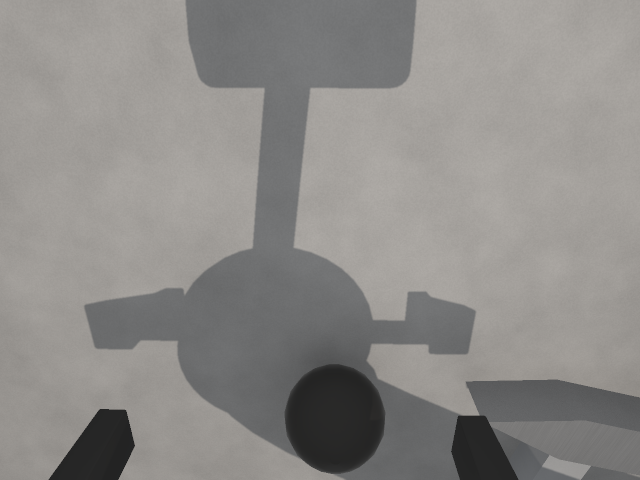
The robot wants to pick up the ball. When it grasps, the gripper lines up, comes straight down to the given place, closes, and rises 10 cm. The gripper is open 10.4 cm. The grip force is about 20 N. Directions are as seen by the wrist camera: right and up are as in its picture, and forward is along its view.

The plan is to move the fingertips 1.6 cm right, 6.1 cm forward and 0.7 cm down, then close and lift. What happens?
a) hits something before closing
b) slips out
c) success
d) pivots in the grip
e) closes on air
b

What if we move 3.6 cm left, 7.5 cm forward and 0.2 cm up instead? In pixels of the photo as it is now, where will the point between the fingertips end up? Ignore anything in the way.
(230, 358)

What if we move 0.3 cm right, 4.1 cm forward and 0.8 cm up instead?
(305, 367)

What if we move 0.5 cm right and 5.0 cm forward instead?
(311, 379)

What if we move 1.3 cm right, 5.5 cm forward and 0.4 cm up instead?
(329, 366)

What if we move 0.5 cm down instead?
(292, 446)

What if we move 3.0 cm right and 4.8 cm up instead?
(383, 281)
